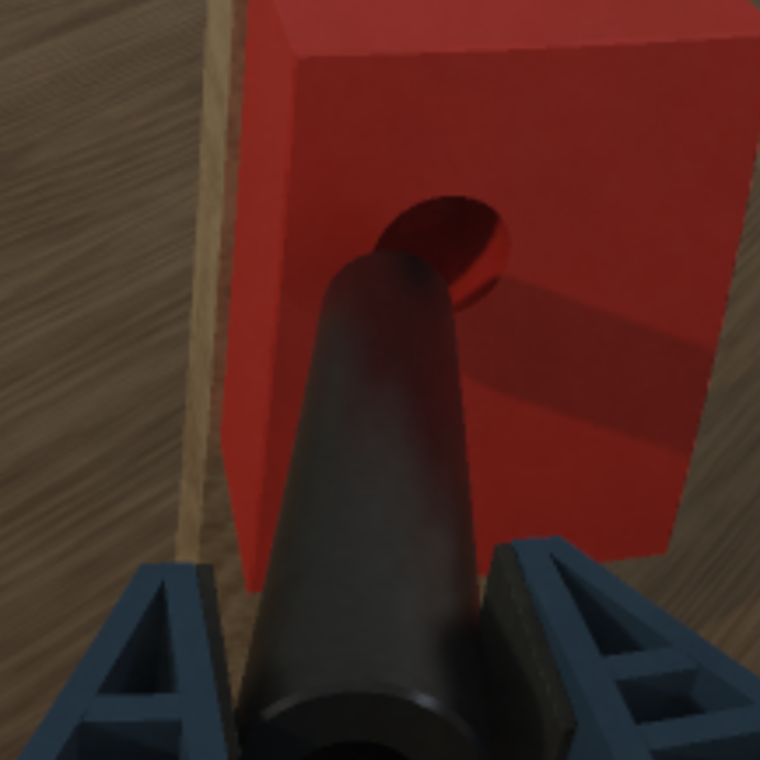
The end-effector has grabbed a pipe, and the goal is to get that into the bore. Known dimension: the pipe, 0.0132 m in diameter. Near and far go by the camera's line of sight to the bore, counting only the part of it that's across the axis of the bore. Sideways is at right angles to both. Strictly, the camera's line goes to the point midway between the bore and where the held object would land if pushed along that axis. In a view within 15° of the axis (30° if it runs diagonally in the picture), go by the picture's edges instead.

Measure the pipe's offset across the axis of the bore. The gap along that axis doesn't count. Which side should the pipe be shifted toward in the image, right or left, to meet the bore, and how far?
Right, 7 mm
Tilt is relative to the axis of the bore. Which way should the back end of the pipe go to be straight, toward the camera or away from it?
Away from the camera, by 21°.
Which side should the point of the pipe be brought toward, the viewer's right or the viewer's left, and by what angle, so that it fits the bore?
The viewer's left, 5°
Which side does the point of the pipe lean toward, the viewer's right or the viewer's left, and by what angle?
The viewer's right, 5°
